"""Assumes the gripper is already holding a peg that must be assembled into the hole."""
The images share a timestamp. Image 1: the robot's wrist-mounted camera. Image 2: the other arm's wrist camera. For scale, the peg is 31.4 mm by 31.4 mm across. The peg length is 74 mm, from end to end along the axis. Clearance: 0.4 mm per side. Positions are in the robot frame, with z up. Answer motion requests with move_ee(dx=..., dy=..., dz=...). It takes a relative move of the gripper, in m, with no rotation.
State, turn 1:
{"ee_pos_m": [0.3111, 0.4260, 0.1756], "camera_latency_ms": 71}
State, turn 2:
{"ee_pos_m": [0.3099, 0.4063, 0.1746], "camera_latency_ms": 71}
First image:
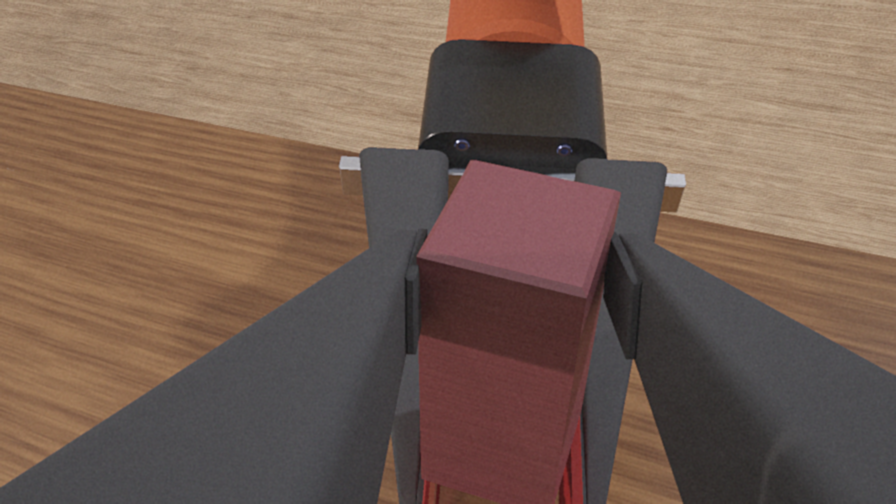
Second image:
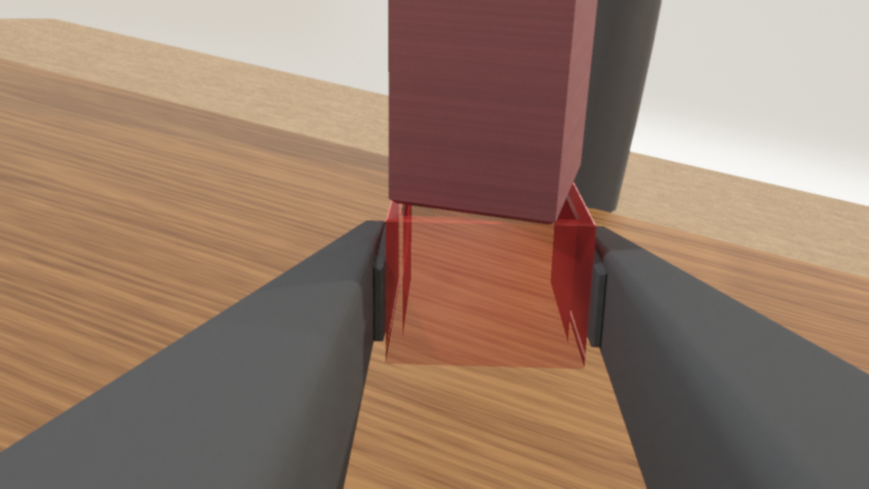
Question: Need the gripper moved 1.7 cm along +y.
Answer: move_ee(dx=0.0000, dy=0.0170, dz=0.0000)
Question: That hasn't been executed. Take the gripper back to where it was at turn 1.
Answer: move_ee(dx=0.0012, dy=0.0197, dz=0.0010)
